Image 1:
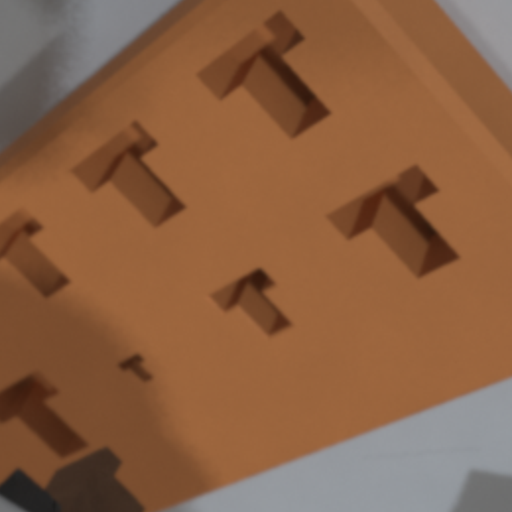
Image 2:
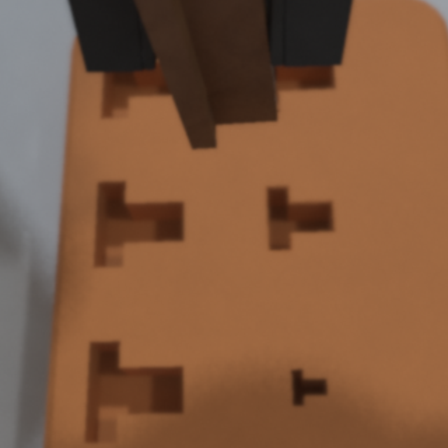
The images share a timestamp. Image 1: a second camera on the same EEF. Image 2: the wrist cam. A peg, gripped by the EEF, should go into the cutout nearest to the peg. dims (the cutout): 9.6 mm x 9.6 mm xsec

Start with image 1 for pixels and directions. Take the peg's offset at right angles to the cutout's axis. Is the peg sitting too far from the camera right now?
No
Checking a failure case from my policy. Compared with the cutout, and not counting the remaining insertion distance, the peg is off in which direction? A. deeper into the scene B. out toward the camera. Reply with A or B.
B
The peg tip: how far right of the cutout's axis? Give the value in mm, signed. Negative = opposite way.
-7.1
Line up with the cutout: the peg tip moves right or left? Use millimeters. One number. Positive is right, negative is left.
+7.1
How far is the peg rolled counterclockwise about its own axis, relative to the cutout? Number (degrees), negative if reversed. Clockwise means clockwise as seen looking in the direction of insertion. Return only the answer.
0
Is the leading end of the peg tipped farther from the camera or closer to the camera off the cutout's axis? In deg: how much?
farther, 2 degrees
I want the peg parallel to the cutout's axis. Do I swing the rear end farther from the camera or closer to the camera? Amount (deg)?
farther, 2 degrees
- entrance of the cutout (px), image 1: [256, 307]
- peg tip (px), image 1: [107, 485]
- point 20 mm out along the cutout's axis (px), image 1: [212, 405]
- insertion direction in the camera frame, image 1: [0.43, -0.65, 0.63]
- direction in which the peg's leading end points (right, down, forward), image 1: [0.46, -0.62, 0.64]
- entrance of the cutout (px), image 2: [300, 217]
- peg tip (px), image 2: [234, 107]
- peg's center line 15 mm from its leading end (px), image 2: [217, 37]
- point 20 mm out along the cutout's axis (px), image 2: [303, 170]
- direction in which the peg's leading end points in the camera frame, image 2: [0.12, 0.42, 0.90]
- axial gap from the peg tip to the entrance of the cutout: 41.1 mm
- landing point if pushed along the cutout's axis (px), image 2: [248, 222]
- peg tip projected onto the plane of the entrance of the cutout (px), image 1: [216, 269]
